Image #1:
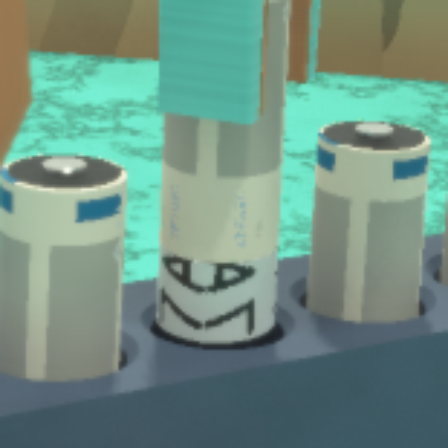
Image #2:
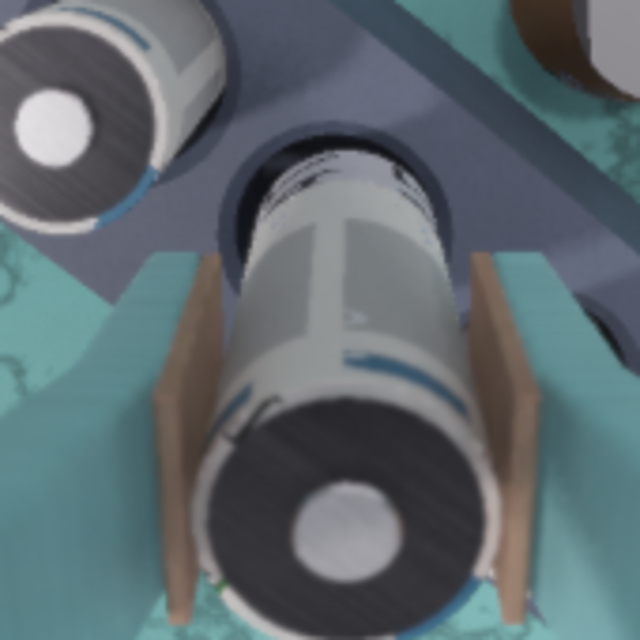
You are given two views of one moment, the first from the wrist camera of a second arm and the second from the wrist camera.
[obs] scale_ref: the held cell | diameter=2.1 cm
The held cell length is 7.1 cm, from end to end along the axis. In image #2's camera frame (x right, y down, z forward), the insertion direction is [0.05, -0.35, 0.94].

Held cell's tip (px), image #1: (215, 320)
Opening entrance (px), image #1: (218, 320)
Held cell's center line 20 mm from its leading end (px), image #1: (220, 213)
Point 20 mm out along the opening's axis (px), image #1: (224, 213)
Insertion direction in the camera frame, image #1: [-0.07, 0.98, 0.18]
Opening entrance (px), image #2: (334, 237)
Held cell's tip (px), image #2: (346, 237)
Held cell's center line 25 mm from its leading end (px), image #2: (346, 307)
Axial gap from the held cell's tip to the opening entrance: 0 mm
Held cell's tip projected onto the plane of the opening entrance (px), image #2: (346, 236)
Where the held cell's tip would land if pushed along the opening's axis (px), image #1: (215, 322)
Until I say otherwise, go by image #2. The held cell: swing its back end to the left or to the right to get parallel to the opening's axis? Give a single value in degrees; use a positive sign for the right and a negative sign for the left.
-2
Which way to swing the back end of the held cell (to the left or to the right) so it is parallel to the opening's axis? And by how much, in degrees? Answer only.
Left, 2°
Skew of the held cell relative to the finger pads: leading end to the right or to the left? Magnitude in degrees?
0°
